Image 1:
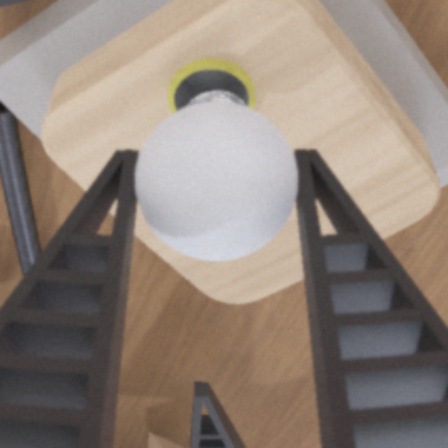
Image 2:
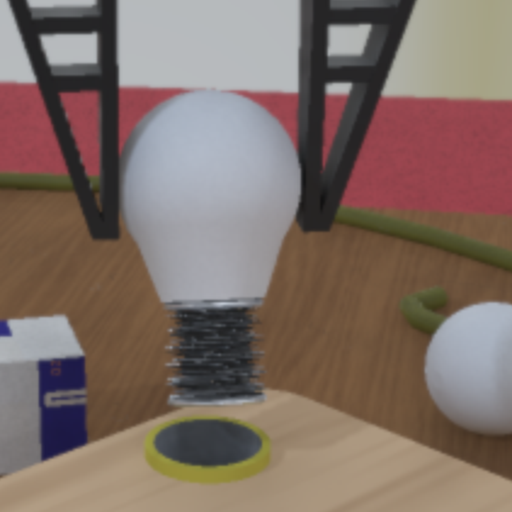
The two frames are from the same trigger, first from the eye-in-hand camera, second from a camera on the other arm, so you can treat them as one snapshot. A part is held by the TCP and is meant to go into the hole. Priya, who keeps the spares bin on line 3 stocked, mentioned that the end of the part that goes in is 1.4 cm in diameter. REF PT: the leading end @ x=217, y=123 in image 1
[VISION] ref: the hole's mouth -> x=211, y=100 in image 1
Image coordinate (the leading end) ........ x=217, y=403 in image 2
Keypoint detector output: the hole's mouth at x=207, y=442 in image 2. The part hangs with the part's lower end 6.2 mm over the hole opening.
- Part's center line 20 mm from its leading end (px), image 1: x=216, y=159
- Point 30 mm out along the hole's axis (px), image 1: x=210, y=205
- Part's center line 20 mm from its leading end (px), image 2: x=210, y=255
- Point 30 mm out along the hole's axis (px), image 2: x=209, y=233
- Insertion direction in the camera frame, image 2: [0.02, 0.93, 0.36]
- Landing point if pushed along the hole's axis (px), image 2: x=216, y=445
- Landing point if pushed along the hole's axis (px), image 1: x=217, y=104
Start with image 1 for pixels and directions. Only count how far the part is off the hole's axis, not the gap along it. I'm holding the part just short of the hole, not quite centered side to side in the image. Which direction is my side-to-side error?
Rightward.
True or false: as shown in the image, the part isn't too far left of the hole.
True
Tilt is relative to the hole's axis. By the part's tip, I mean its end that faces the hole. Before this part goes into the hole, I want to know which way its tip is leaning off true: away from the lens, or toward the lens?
Away from the lens
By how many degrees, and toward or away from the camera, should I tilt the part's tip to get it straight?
20 degrees, toward the camera.
